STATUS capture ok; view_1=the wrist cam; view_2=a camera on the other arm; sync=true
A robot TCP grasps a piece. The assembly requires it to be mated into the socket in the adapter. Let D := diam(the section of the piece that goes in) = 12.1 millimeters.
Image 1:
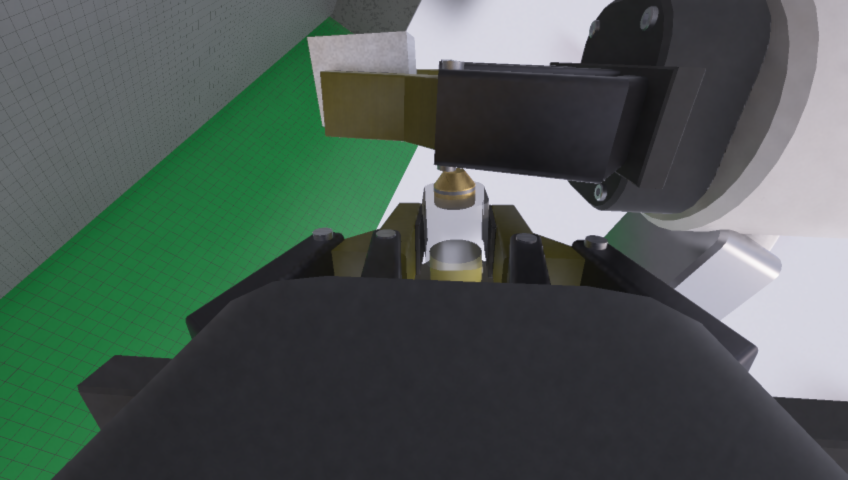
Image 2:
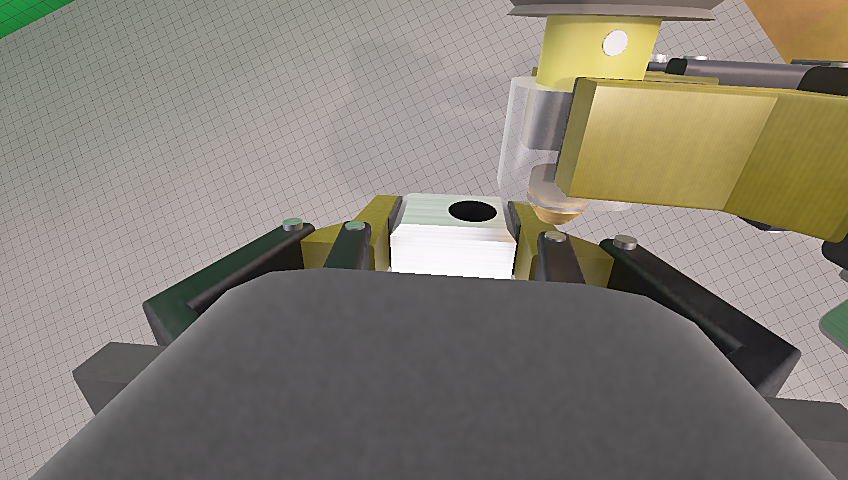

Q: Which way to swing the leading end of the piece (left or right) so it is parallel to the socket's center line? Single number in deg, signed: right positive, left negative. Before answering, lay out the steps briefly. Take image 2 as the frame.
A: Leading end at (552, 217)
30 mm back along its center line: (592, 56)
If it were straight, that would be at (587, 56)
The difference has a component of 5.2 px right
At about 6.48 px/mm, that's 5.2 / 6.48 = 0.8 mm
Its rear end leans asin(0.8 / 30) = 2° that way, so its leading end points left
So: 2

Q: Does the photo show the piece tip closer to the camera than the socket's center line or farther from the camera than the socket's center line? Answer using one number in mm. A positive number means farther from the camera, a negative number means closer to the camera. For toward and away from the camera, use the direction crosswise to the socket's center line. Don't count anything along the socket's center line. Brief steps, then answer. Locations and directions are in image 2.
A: Image 2: leading end at (552, 217), socket at (472, 210)
Image 1: leading end at (454, 170), socket at (375, 125)
Let g be the gap along the axis, d the offset away from image 2's camera, and s the offset to the right in image 2
s ≈ 18.9 mm
In image 2 it looks -0.3 mm out along the axis: 0.9 g + 0.44 d - 0.04 s = -0.3
In image 1 it looks 20.7 mm across the axis (right is positive): -1.0 d - 0.02 s = 20.7
Solving: g = 10.8 mm, d = -21.1 mm
So: -21.1

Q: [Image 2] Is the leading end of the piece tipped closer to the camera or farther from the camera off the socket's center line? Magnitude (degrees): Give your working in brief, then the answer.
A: If it were straight, the piece would be seen about 64° from end-on
It's seen about 65° from end-on
Its rear end leans 65 - 64 = 1° farther from the camera, so its leading end points closer to the camera
So: closer, 1 degree
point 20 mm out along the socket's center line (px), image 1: (382, 187)
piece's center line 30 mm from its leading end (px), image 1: (455, 262)
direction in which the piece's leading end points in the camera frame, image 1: [-0.05, -0.90, -0.43]
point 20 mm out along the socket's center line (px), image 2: (478, 140)
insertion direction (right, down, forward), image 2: [-0.01, 0.86, 0.51]
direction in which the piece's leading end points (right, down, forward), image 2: [-0.03, 0.85, 0.52]
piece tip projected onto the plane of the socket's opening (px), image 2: (543, 260)
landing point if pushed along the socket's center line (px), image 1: (453, 131)

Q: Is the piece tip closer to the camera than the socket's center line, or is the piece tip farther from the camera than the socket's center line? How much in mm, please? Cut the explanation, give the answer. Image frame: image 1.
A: closer, 17.2 mm
